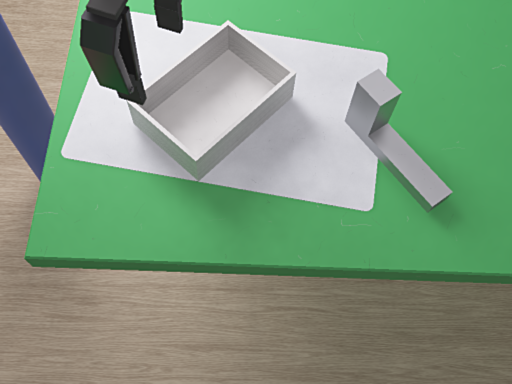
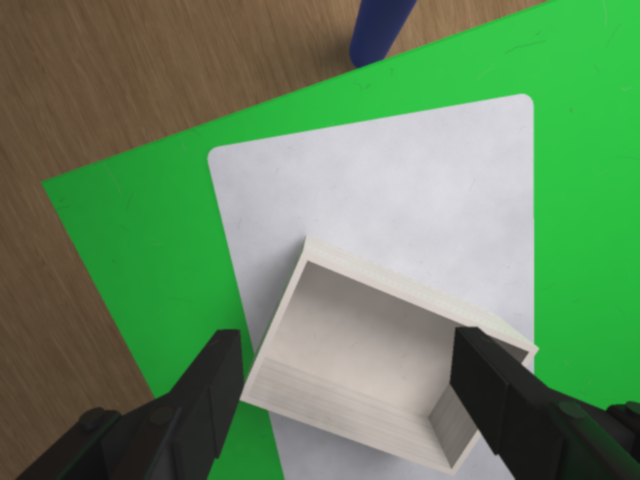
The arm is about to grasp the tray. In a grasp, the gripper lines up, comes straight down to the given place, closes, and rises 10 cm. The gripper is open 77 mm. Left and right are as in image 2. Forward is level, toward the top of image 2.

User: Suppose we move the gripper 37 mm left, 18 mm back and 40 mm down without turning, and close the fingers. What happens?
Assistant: The fingers miss it, and close on air.
